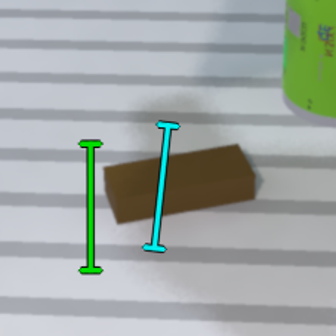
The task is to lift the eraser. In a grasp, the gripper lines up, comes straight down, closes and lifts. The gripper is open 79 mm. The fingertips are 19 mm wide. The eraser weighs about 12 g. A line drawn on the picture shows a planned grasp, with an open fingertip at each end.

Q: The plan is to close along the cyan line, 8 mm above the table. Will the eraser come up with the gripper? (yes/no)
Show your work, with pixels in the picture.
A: Open fingertips: (154, 248) and (168, 125)
Way in: clear.
The fingers overlap it by 4 mm from their tips.
Width at the pads: 29 mm
Once gripped, the pads press on it head-on.
Weight: about 12 g
Center of mass: (179, 183), 7 mm horizontally from the middle of where it's gripped
The pads can hold that.
Answer: yes
